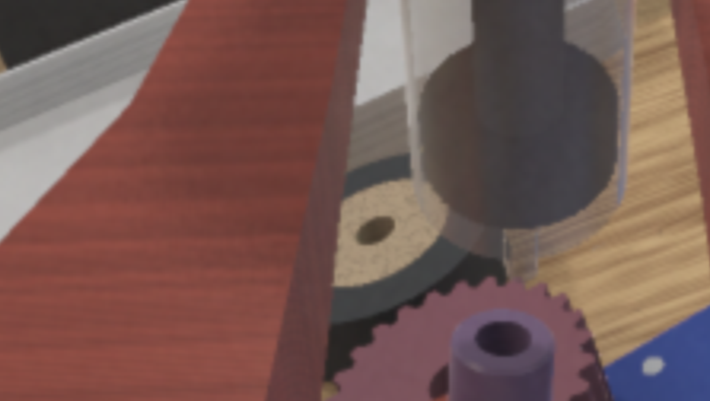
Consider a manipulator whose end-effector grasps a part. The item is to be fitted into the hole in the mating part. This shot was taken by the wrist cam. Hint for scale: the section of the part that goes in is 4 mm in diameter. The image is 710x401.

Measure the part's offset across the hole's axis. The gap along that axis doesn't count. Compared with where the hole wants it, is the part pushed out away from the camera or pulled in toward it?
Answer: Pushed out
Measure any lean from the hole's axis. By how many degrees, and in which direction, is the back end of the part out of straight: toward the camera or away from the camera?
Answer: 21°, toward the camera
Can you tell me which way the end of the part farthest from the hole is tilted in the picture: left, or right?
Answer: Left
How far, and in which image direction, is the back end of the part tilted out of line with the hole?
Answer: 3° to the left
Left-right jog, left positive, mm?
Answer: 1 mm
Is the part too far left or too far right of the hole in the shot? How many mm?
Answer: Right, 1 mm
